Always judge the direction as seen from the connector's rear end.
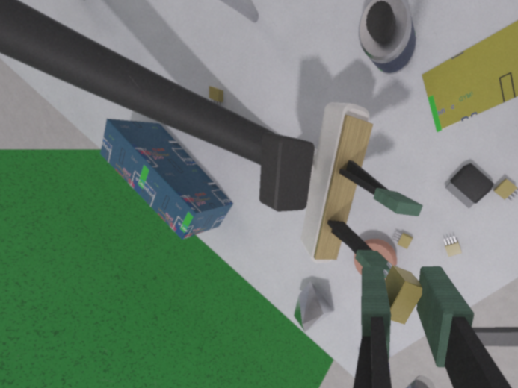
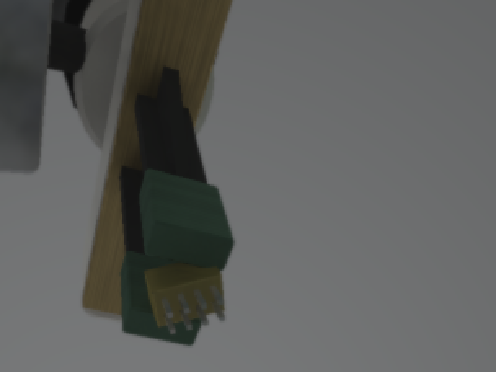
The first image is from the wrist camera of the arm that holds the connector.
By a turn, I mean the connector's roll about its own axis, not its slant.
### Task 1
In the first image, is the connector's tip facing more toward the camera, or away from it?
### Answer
Away

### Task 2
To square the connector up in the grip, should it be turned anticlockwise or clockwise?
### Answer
Anticlockwise

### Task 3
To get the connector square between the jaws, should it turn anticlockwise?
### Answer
Yes
